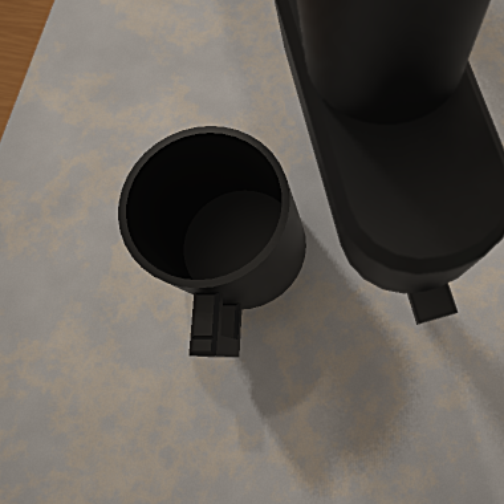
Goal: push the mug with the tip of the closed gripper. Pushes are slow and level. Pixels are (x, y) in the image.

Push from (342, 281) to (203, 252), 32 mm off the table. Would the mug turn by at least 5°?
Yes.
